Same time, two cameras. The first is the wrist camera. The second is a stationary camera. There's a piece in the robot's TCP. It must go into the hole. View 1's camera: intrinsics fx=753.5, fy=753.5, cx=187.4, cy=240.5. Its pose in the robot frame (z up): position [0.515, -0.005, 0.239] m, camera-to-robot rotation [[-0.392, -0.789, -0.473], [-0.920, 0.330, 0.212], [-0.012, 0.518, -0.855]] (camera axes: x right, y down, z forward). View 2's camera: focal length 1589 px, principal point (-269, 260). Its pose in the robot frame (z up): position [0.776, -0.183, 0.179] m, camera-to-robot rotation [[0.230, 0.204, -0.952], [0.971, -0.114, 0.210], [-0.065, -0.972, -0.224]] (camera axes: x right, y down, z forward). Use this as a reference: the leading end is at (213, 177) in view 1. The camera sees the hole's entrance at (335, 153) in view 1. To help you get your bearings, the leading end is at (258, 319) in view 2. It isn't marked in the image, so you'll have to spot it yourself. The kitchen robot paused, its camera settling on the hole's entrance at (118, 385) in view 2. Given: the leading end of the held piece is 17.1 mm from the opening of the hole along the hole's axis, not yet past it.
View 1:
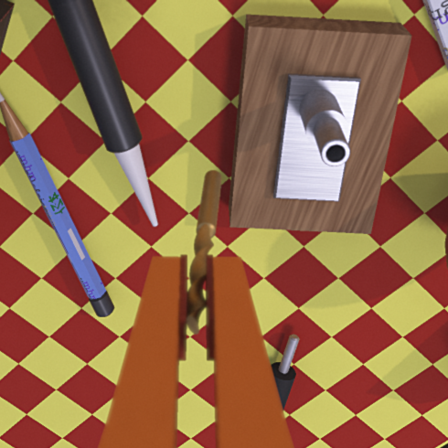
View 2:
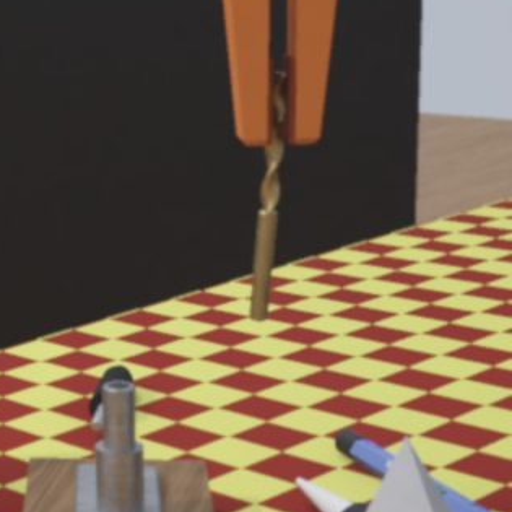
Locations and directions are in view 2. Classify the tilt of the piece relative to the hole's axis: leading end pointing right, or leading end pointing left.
Left
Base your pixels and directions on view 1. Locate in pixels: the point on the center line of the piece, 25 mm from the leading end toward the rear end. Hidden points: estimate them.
(206, 226)
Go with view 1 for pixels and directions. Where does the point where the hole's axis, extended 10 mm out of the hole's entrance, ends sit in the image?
(341, 169)
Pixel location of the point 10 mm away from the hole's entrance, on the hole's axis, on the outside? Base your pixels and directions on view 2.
(118, 347)
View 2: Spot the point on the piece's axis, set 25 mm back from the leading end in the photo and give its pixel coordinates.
(267, 220)
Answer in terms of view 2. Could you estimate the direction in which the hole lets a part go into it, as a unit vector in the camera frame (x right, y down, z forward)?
[0.07, 0.97, 0.22]
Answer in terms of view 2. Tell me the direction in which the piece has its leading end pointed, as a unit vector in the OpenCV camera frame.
[-0.01, 0.97, 0.24]
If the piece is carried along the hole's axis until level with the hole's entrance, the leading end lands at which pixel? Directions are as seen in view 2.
(257, 385)
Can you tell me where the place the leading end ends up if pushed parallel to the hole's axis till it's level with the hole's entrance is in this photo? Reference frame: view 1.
(212, 149)
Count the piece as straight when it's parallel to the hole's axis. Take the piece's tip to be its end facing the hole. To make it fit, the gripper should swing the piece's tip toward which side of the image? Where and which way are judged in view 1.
Left
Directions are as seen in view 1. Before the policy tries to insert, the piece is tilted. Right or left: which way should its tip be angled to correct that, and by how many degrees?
Left, 4 degrees
